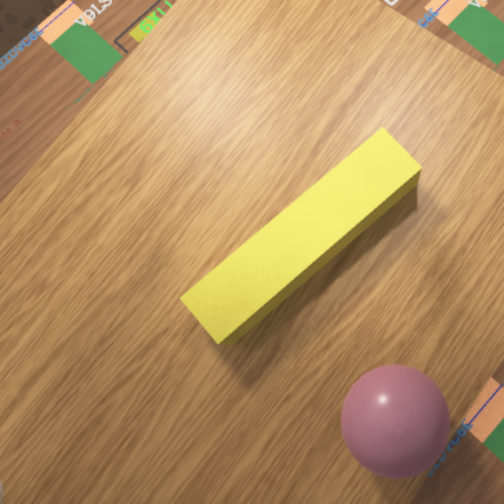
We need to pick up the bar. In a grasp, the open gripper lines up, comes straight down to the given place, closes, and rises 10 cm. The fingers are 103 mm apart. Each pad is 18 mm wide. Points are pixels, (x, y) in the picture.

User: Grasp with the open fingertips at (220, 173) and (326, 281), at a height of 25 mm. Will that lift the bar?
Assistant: Yes.
